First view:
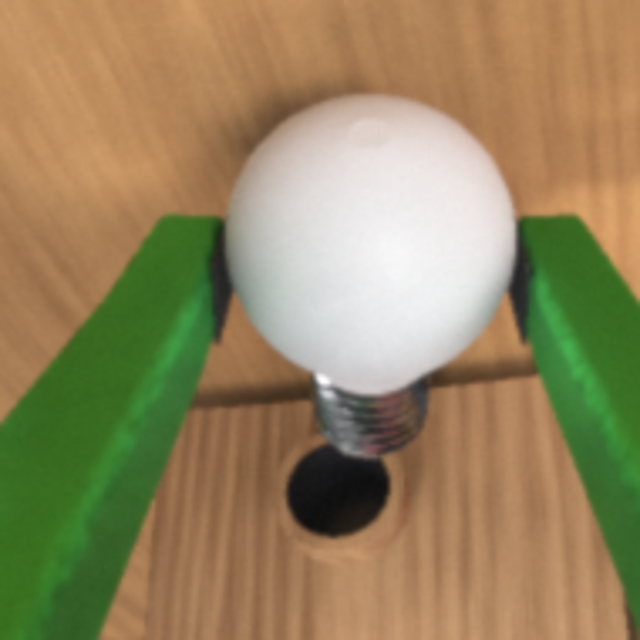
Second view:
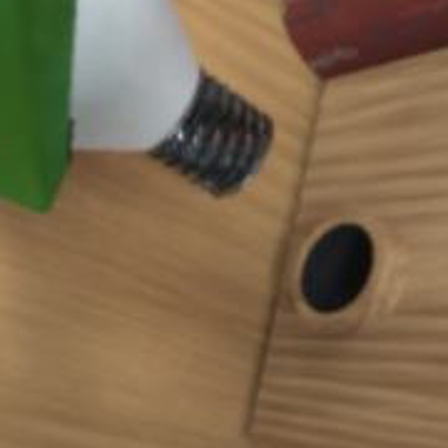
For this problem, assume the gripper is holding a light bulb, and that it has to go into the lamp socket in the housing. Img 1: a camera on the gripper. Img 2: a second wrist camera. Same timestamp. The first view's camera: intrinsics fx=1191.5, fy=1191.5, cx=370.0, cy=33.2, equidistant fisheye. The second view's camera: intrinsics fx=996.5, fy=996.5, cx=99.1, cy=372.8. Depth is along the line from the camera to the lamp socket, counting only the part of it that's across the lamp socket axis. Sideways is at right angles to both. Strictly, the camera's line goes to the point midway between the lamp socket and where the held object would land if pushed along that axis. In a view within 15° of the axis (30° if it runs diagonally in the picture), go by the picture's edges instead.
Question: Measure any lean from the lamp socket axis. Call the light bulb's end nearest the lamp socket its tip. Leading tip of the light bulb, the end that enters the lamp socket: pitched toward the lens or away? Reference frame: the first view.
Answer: Toward the lens
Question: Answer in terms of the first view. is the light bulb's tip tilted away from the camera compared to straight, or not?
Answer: no
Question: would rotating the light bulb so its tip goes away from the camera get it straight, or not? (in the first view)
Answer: yes
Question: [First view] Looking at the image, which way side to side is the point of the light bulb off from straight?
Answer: Left
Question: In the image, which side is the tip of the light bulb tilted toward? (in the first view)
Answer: Left
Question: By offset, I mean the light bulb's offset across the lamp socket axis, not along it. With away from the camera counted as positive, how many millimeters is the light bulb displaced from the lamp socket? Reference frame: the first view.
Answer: -4.8 mm
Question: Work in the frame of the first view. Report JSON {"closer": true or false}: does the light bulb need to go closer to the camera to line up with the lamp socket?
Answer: {"closer": false}
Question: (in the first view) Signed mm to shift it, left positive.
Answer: 9.9 mm
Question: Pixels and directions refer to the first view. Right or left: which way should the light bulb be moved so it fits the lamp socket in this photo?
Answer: left
